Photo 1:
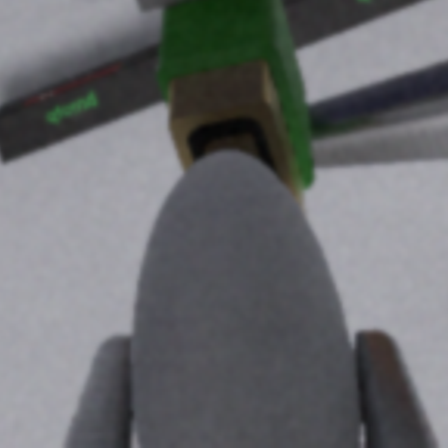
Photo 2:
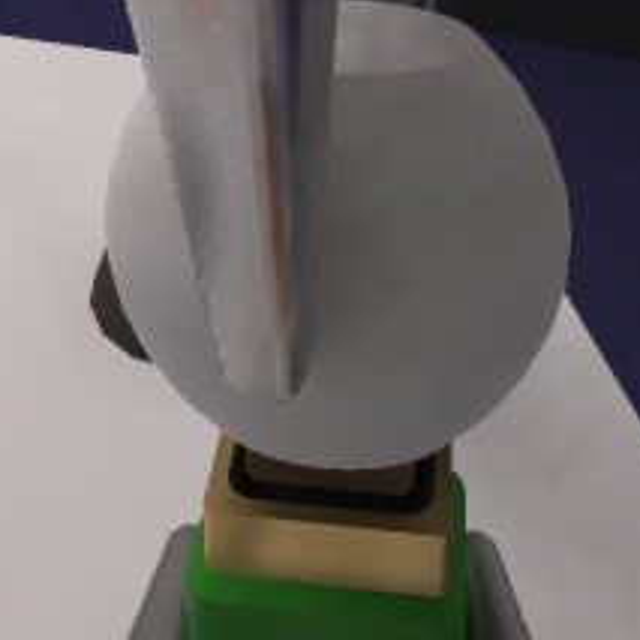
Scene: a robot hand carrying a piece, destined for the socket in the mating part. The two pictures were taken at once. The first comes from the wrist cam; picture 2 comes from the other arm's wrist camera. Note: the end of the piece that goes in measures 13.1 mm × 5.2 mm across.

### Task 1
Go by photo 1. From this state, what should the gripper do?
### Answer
It's lined up and straight, so push it straight in.

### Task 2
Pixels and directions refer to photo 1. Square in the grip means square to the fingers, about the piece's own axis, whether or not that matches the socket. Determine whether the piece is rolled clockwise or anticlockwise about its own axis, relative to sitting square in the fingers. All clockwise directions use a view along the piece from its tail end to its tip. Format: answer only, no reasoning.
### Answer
anticlockwise
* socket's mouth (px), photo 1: (239, 179)
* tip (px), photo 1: (243, 182)
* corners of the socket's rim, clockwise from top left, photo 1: (189, 132), (254, 118), (286, 224), (224, 237)
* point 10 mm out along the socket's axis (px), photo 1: (240, 256)
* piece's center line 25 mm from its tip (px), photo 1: (248, 408)
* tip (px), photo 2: (332, 461)
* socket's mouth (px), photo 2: (333, 460)
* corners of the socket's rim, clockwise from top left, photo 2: (249, 416), (427, 433), (425, 509), (233, 489)
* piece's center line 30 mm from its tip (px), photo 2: (335, 138)
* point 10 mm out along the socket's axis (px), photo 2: (334, 363)
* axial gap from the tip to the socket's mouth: 0.5 mm
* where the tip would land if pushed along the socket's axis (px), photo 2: (331, 465)
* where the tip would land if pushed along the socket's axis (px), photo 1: (243, 179)
